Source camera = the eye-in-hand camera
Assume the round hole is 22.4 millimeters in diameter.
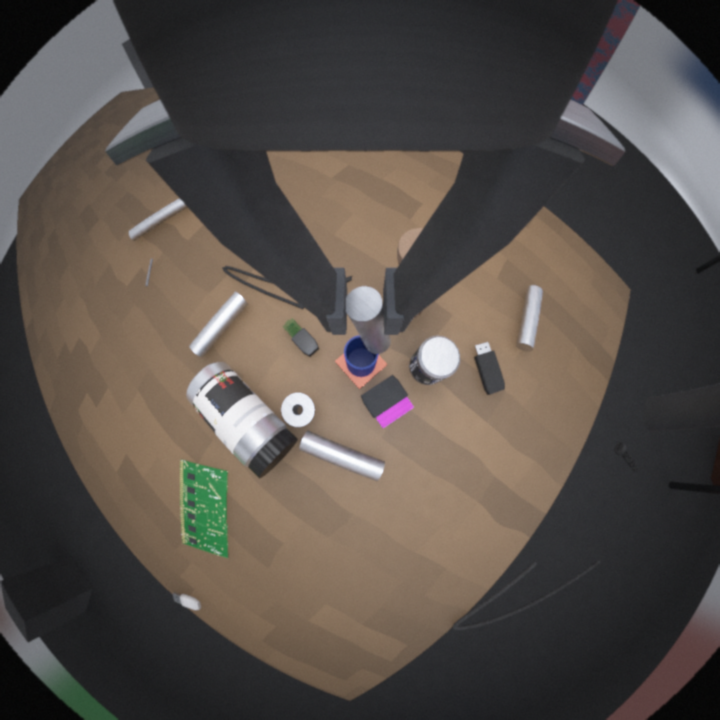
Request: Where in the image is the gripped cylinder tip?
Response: (377, 341)
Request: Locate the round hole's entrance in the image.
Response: (361, 352)
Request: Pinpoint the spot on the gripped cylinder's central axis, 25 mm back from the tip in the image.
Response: (373, 330)
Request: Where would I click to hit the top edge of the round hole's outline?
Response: (361, 336)
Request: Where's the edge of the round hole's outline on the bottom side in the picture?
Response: (361, 367)
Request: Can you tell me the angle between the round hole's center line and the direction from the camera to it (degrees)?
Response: 14
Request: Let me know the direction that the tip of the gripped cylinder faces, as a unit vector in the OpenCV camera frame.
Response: [0.14, 0.19, 0.97]
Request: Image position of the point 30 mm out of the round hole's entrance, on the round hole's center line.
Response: (361, 340)
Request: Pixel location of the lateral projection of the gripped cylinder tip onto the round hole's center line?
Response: (361, 350)
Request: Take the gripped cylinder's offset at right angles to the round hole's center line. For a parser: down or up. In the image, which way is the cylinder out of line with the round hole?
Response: up
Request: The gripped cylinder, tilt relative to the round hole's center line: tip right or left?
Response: Right
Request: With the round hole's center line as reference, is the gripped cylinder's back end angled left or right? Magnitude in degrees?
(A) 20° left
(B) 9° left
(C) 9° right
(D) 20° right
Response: B
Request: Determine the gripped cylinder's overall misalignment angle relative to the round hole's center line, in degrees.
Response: 9
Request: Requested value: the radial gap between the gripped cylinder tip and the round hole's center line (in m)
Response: 0.0133
